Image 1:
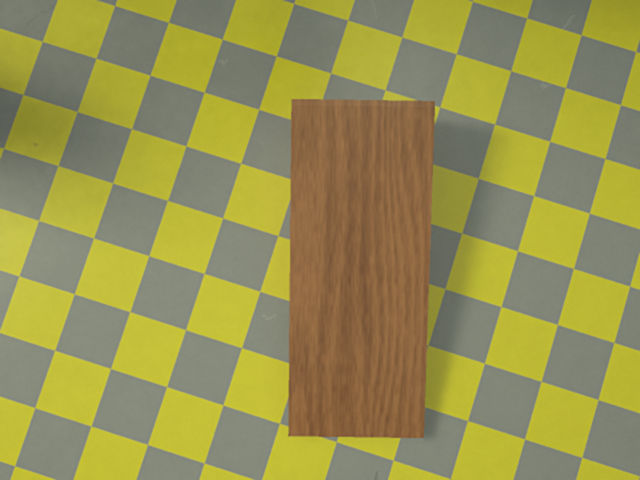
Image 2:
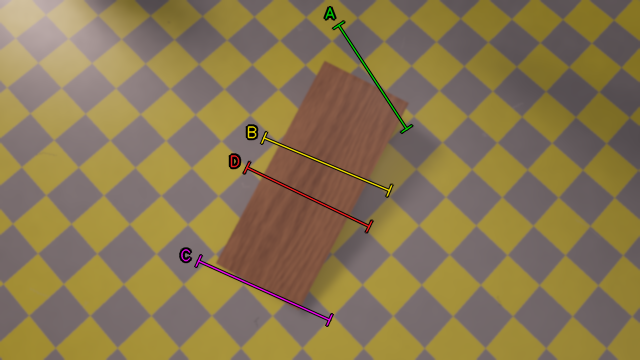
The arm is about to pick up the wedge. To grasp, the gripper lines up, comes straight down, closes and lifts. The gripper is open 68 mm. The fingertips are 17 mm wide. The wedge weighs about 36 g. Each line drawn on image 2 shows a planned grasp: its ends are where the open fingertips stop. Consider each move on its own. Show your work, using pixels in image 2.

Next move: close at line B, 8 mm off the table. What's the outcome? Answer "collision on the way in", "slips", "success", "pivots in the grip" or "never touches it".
Open fingertips: [264, 137] and [389, 190]
Way in: clear.
The fingers overlap it by 7 mm from their tips.
Width at the pads: 46 mm
Once gripped, the pads press on it about 5° from head-on.
Weight: about 36 g
Center of mass: [325, 161], 1 mm horizontally from the middle of where it's gripped
The pads can hold that.
Answer: success

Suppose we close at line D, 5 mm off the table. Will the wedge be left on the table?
Open fingertips: [246, 167] and [369, 226]
Way in: clear.
The fingers overlap it by 8 mm from their tips.
Width at the pads: 46 mm
Once gripped, the pads press on it head-on.
Weight: about 36 g
Center of mass: [325, 161], 19 mm horizontally from the middle of where it's gripped
The pads can hold that.
Answer: No
